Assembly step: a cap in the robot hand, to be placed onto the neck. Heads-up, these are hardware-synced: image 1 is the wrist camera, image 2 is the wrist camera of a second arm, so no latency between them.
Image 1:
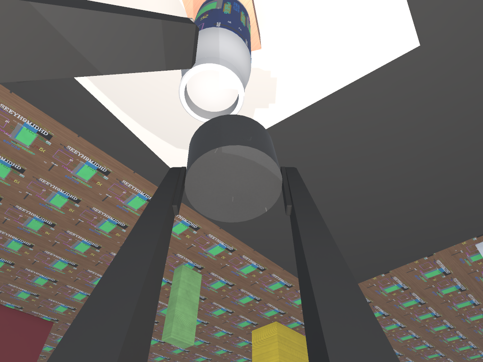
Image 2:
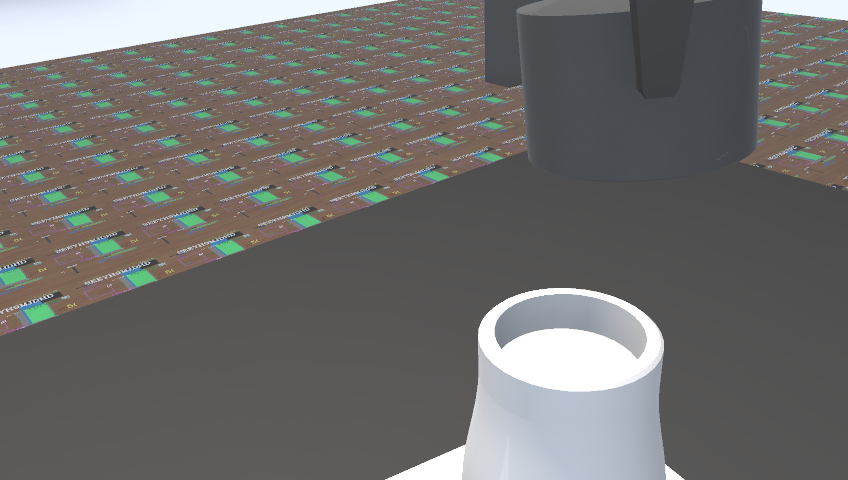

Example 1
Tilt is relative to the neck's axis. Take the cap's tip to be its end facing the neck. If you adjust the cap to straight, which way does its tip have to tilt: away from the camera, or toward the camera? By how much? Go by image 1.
Toward the camera, 6 degrees

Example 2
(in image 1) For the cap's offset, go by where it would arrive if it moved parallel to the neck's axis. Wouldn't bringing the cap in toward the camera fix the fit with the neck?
Yes

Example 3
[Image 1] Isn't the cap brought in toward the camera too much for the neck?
No

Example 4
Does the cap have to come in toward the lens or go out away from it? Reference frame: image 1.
in

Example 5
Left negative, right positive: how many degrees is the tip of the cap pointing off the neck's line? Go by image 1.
-4°

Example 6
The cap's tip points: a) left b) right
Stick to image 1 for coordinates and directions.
a

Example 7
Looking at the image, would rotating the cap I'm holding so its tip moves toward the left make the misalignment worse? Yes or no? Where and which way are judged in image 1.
Yes

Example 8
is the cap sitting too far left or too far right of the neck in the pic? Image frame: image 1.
too far right
